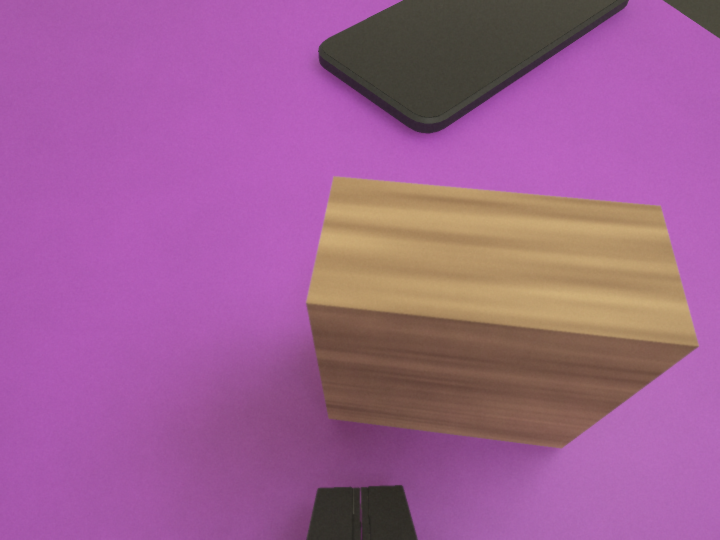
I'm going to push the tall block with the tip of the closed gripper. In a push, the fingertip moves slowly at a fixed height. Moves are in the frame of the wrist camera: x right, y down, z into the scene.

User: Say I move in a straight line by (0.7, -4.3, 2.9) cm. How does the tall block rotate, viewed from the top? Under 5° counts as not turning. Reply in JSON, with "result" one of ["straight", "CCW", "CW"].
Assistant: {"result": "CW"}

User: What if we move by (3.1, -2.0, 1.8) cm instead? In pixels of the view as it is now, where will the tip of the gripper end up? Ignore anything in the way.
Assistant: (471, 409)
